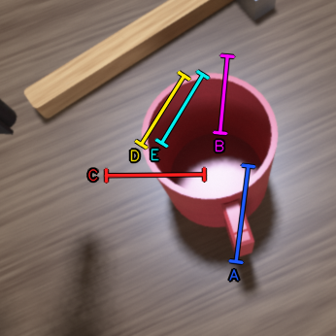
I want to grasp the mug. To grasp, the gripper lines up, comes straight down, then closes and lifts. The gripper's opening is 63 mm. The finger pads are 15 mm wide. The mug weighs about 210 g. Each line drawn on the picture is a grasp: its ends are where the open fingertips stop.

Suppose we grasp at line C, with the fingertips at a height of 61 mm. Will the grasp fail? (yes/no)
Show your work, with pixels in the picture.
Open fingertips: (106, 175) and (204, 174)
Way in: clear.
The fingers overlap it by 22 mm from their tips.
Width at the pads: 10 mm
Once gripped, the pads press on it about 5° from head-on.
Weight: about 210 g
Center of mass: (216, 169), 38 mm horizontally from the middle of where it's gripped
The pads can hold that.
Answer: no
